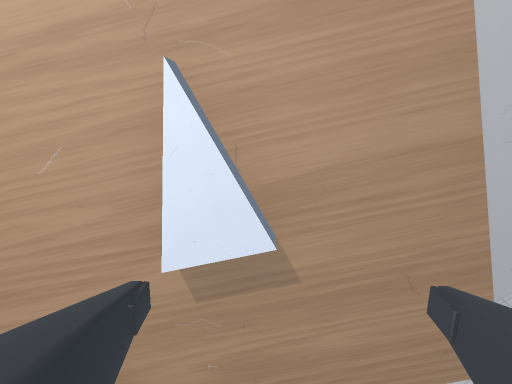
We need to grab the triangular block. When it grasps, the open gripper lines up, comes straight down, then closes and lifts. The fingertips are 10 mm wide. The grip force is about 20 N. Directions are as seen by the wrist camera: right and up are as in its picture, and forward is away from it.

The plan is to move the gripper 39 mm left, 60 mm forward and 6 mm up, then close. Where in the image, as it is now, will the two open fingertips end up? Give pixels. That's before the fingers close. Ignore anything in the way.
(107, 246) and (287, 249)

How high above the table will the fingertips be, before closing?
12 mm

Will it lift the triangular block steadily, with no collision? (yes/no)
yes

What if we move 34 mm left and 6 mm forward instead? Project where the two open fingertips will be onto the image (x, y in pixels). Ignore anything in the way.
(52, 289) and (316, 294)
